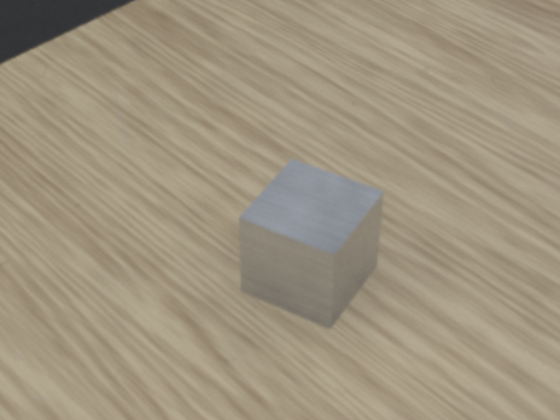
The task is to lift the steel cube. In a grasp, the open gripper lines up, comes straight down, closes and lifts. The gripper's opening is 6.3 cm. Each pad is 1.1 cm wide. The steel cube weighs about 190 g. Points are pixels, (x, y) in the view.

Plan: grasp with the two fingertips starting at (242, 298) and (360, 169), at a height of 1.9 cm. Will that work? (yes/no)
yes
